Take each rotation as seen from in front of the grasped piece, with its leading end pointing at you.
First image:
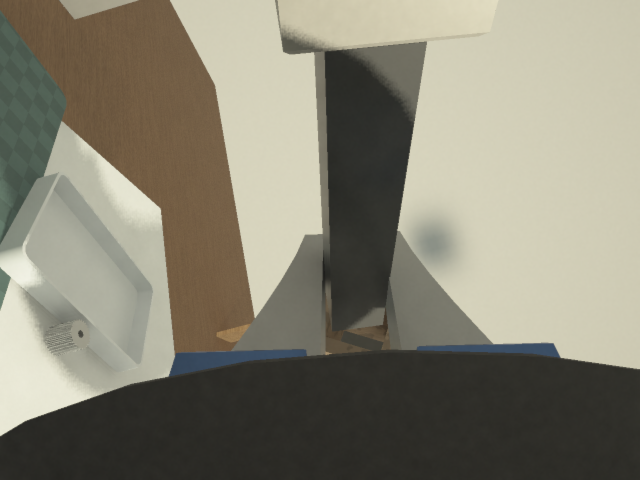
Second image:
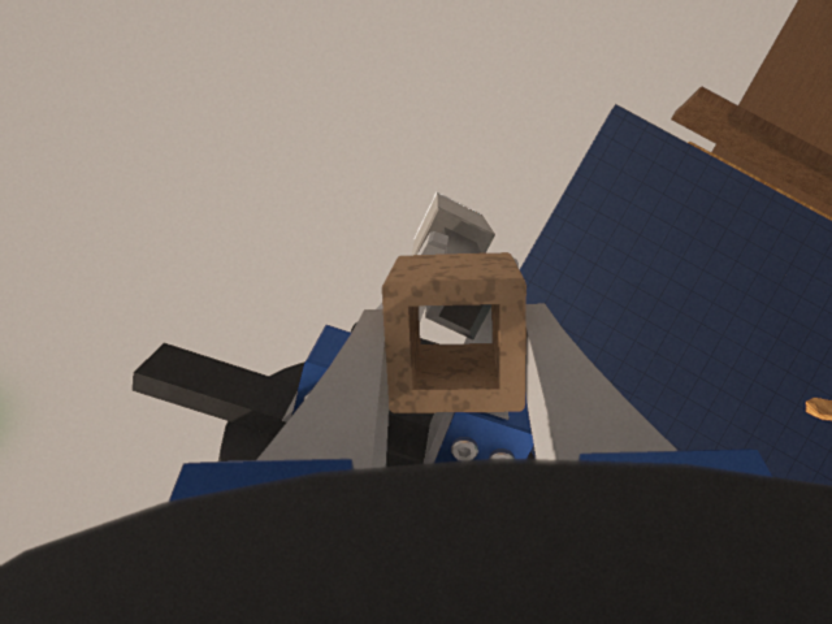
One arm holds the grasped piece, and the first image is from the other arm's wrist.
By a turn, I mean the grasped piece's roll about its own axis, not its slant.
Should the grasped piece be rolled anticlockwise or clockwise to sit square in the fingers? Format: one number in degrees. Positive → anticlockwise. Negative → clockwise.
0
